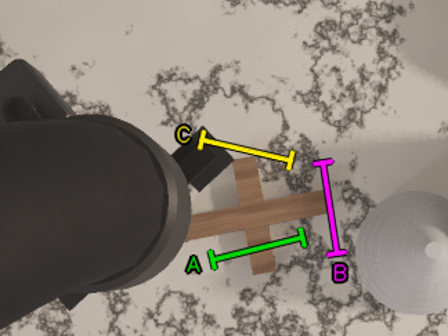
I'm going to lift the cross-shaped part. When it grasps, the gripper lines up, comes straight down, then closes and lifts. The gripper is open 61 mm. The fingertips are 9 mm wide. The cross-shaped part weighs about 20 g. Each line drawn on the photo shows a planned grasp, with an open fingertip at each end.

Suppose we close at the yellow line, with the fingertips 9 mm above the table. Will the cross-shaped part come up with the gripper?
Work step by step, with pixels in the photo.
Open fingertips: [202, 139] and [290, 160]
Way in: clear.
The fingers overlap it by 4 mm from their tips.
They meet a corner or a slope.
That's too steep for friction to hold.
Answer: No
